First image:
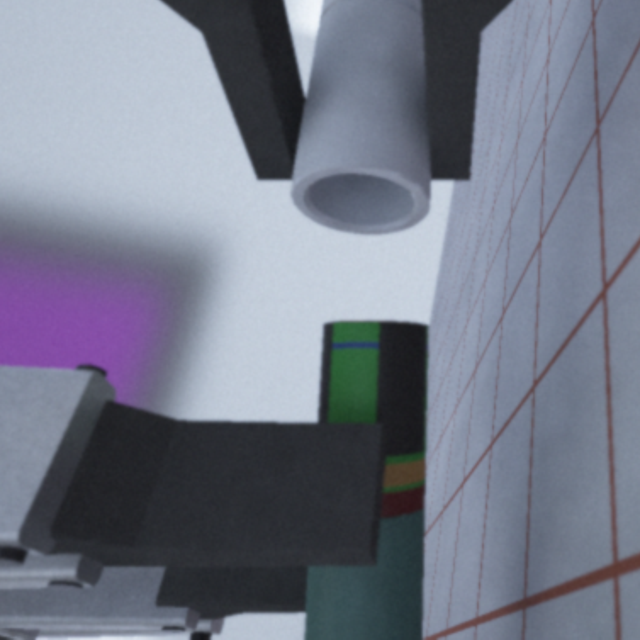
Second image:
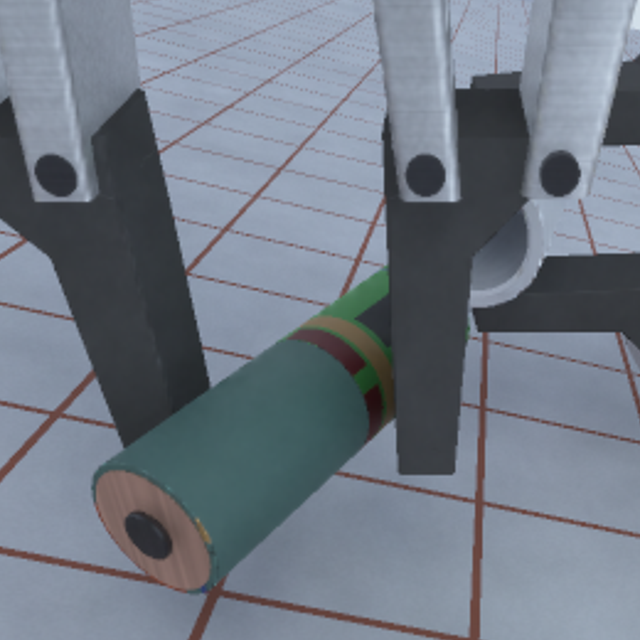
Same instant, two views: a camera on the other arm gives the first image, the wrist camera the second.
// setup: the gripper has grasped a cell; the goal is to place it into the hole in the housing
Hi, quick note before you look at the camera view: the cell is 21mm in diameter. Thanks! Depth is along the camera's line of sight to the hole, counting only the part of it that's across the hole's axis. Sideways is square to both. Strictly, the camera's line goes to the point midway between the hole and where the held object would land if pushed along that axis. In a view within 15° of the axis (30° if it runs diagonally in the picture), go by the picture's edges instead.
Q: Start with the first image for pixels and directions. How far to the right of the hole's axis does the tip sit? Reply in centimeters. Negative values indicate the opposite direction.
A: 0.52
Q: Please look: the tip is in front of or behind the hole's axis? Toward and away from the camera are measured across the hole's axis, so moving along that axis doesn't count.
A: Behind
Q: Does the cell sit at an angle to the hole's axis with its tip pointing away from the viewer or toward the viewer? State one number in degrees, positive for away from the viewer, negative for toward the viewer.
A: -14
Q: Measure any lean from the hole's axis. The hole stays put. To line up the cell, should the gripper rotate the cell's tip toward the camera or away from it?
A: Rotate the tip 14° away from the camera.
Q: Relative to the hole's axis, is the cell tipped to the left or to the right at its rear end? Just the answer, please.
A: Right
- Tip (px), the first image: (376, 323)
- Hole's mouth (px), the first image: (361, 204)
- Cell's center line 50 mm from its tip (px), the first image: (365, 601)
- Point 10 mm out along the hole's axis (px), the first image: (357, 246)
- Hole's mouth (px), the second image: (472, 238)
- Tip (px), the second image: (419, 315)
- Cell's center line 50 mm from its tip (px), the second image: (248, 454)
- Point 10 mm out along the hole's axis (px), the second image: (460, 259)
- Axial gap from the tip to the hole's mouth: 2.53 cm
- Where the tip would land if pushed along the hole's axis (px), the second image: (452, 259)
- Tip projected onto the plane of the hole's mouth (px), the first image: (385, 213)
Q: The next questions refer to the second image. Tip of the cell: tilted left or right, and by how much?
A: Right by 13°
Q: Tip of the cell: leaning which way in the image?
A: Right
